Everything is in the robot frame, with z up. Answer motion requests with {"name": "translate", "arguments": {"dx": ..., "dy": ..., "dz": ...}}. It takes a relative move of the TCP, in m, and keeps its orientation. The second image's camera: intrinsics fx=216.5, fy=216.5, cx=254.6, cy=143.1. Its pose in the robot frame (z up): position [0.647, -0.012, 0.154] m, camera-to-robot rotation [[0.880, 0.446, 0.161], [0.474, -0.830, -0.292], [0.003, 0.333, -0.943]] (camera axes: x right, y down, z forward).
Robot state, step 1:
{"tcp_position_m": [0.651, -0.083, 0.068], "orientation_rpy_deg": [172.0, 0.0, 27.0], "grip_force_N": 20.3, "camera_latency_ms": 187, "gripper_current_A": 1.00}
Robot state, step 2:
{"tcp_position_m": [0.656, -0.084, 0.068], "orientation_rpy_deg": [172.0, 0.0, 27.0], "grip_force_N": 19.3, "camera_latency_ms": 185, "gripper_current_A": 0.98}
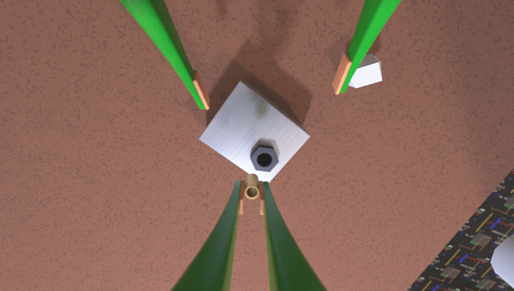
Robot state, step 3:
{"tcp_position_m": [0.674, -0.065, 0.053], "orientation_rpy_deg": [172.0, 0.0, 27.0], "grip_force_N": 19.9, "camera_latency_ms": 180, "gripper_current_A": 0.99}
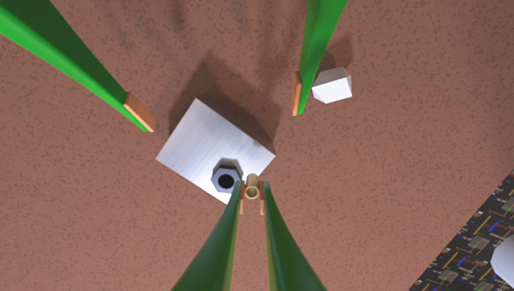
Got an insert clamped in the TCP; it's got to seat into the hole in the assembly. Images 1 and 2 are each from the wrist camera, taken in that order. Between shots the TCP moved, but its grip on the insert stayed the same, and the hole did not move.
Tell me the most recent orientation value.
[172.0, 0.0, 27.0]
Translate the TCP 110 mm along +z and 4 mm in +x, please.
{"name": "translate", "arguments": {"dx": 0.004, "dy": 0.000, "dz": 0.110}}
